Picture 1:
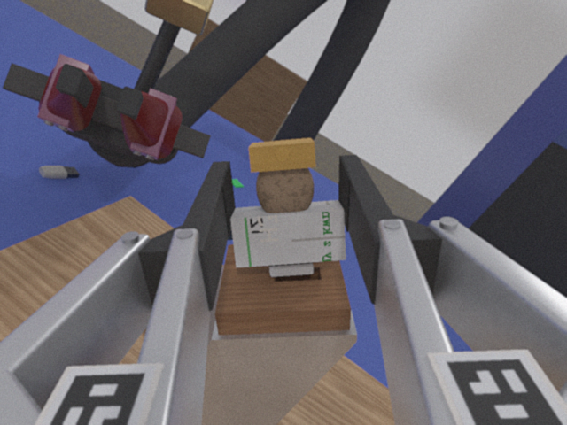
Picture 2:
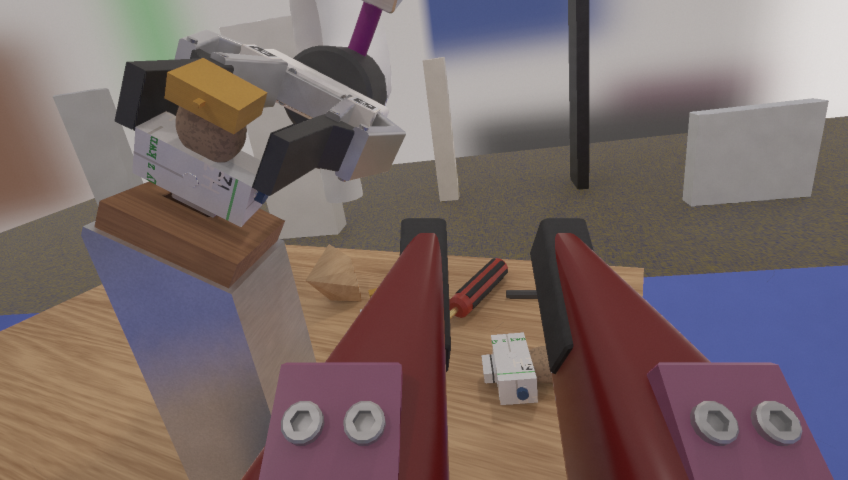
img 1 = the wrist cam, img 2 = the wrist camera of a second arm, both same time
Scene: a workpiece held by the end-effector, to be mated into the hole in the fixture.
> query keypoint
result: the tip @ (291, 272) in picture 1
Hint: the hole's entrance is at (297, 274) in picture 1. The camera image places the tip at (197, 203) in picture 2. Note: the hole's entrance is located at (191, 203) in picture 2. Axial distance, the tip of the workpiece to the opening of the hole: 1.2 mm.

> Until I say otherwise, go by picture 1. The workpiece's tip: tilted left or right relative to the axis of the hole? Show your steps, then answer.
Tip at (291, 272)
50 mm back along its center line: (282, 156)
If it were straight, that would be at (286, 164)
The difference has a component of 4.5 px left
At about 2.6 px/mm, that's 4.5 / 2.6 = 1.7 mm
Its back end leans asin(1.7 / 50) = 2° that way, so its tip points right
So: right
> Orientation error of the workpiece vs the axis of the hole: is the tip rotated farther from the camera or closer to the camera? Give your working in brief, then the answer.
If it were straight, the workpiece would be seen about 52° from end-on
It's seen about 66° from end-on
Its back end leans 66 - 52 = 14° farther from the camera, so its tip points closer to the camera
So: closer
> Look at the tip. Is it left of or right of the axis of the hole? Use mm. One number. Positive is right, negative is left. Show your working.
Tip at (291, 272), hole at (297, 274)
Gap along the axis ≈ 1.2 mm
Pushed straight in, it lands at (291, 274)
Its miss has a component of 5.6 px left
Scale that way ≈ 2.31 px/mm
Offset = 5.6 / 2.31 = 2.4 mm
So: -2.4
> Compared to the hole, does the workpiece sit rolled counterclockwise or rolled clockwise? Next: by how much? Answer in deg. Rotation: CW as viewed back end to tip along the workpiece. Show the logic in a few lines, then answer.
Across its tip, its midline runs from (271, 273) to (311, 270)
Matched to the hole, that would run from (271, 273) to (311, 270)
So it's rolled about 0°
So: 0°
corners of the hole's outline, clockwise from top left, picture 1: (275, 269), (319, 267), (320, 279), (275, 281)
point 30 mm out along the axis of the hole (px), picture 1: (295, 214)
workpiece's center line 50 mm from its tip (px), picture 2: (217, 97)
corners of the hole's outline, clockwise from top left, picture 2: (163, 195), (174, 190), (218, 211), (208, 217)
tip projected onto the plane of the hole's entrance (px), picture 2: (196, 206)
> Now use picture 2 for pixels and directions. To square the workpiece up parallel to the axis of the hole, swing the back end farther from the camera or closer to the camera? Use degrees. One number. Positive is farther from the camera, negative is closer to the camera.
14
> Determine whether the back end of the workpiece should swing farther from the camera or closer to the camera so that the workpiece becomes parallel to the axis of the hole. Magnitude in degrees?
farther, 14°
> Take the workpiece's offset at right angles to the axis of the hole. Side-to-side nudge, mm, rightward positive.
-2.2 mm
